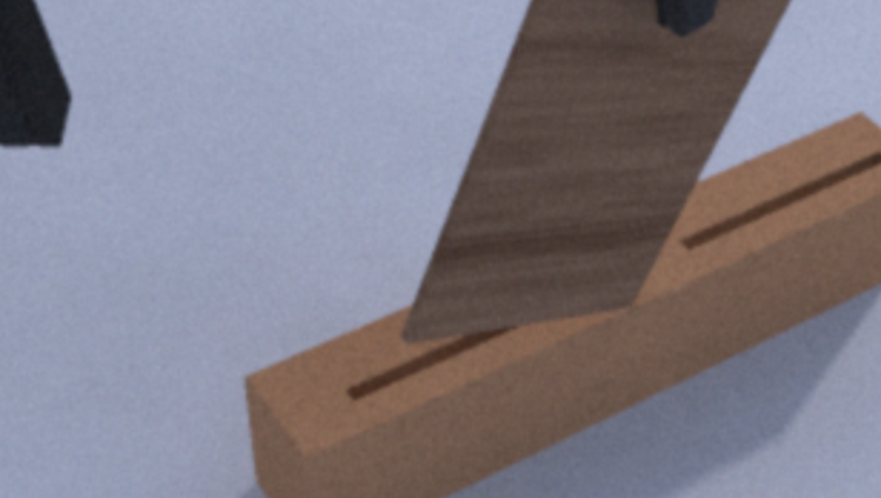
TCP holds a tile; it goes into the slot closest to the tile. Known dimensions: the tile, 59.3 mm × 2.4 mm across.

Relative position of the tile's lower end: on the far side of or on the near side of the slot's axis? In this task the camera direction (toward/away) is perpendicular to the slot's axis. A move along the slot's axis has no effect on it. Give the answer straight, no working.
Near side
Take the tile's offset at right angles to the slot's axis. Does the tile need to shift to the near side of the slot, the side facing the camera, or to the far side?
far
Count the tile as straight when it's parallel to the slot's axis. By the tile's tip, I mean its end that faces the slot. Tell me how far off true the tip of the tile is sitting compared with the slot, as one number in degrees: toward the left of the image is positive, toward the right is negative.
15°
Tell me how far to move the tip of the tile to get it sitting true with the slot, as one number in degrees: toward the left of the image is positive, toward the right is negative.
-15°
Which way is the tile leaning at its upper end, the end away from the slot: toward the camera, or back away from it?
Back away from it
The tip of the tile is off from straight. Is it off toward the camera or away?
toward
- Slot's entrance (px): (474, 338)
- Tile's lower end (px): (522, 321)
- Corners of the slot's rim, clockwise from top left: (345, 389), (586, 281), (596, 291), (353, 400)
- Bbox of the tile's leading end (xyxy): [400, 301, 630, 344]
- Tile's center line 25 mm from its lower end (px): (570, 218)
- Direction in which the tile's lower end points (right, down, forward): [-0.30, 0.71, 0.64]
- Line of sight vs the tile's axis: 58 degrees
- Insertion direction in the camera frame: [-0.02, 0.61, 0.79]
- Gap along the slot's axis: 12.6 mm
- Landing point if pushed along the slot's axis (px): (517, 364)
